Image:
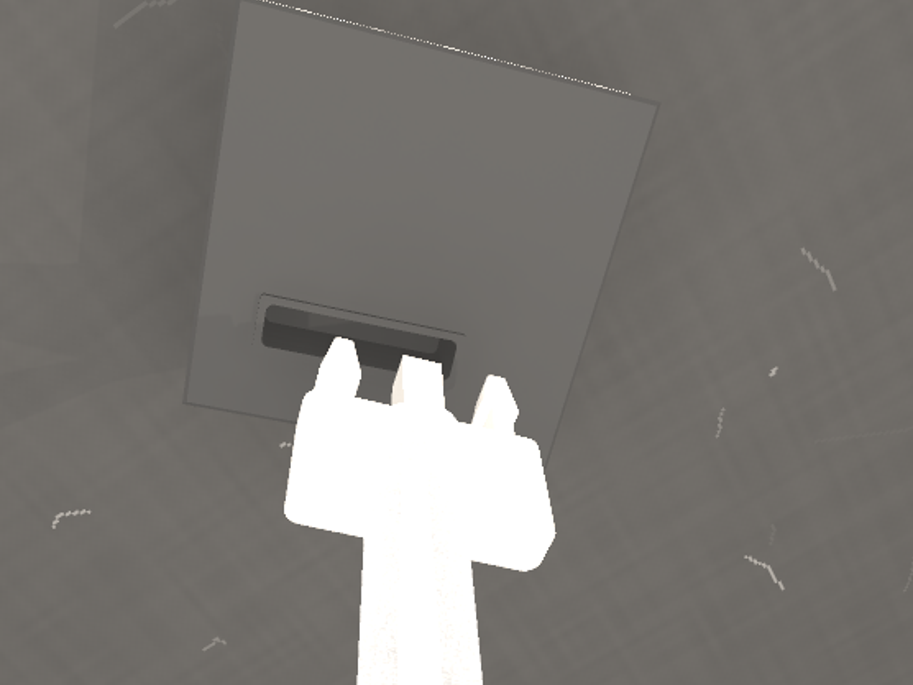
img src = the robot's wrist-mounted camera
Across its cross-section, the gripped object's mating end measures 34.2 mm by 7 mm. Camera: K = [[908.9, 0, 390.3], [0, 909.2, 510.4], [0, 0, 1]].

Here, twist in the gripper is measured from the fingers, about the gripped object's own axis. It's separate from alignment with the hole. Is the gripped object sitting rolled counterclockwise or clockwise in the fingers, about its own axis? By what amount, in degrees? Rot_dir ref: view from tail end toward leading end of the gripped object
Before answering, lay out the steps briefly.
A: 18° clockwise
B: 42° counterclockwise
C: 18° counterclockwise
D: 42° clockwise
Across its leading end, its midline runs from x=330, y=353 to x=499, y=395
Square in the fingers, that would run from x=328, y=377 to x=505, y=372
So it's rolled about 18° clockwise
Answer: A
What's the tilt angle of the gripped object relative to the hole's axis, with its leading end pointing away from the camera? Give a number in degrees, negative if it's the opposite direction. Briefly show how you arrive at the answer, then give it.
Leading end at x=416, y=374
10 mm back along its center line: x=417, y=406
If it were straight, that would be at x=422, y=392
The difference has a component of 12.8 px away from the camera
At about 5.75 px/mm, that's 12.8 / 5.75 = 2.2 mm
Its tail end leans asin(2.2 / 10) = 13° that way, so its leading end points toward the camera
Answer: -13
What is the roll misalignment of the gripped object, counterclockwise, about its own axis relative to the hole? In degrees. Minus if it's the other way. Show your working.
Across its leading end, its midline runs from x=330, y=353 to x=499, y=395
Matched to the hole, that would run from x=329, y=357 to x=501, y=392
So it's rolled about 2° clockwise
Answer: -2
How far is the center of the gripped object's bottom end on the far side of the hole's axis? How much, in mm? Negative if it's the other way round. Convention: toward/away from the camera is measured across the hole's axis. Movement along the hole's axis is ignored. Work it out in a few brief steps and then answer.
Leading end at x=416, y=374, hole at x=360, y=343
Gap along the axis ≈ 8.1 mm
Pushed straight in, it lands at x=411, y=362
Its miss has a component of 32.0 px away from the camera
Scale that way ≈ 5.39 px/mm
Offset = 32.0 / 5.39 = 5.9 mm
Answer: 5.9
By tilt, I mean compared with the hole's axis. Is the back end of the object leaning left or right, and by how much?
Left, 8°
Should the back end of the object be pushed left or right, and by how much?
Right, 8°
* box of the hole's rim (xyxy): [260, 303, 458, 381]
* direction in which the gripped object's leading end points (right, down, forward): [0.00, -0.64, 0.77]
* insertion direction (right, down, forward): [-0.08, -0.43, 0.90]
